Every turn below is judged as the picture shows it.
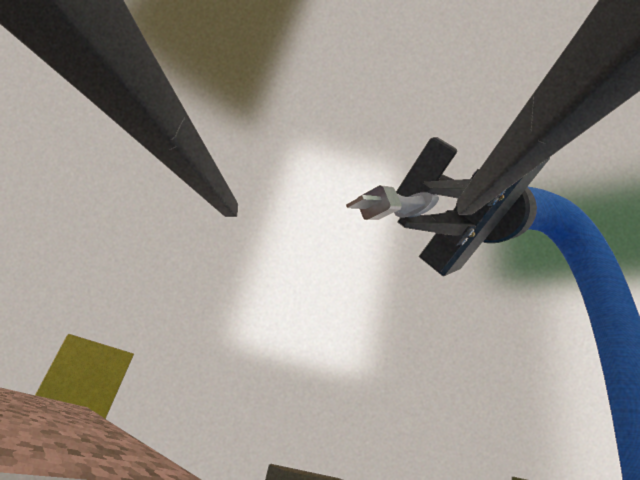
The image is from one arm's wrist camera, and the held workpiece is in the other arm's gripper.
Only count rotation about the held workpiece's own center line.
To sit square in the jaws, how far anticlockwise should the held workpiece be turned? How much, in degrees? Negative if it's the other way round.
30

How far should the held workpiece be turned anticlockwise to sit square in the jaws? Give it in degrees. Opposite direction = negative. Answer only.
30
